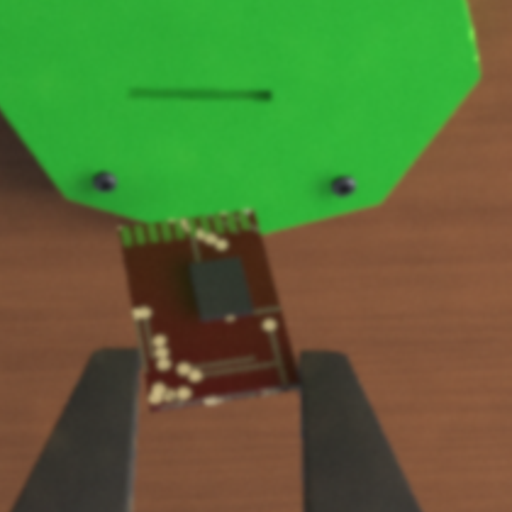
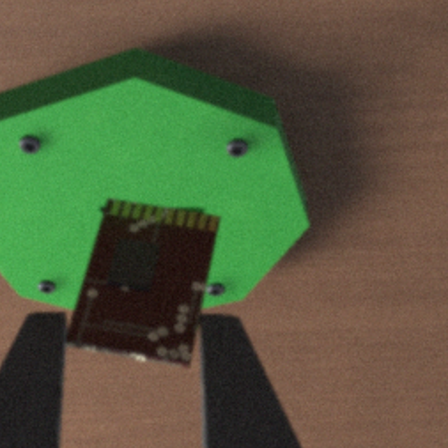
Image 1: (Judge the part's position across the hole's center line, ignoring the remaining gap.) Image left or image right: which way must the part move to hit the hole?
Image right
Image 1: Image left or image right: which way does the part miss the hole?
Image left
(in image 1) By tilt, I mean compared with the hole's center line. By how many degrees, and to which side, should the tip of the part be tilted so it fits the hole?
11° to the right
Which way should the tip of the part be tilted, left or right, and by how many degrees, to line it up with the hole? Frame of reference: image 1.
Right, 11 degrees
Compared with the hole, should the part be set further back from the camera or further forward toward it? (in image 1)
Further forward
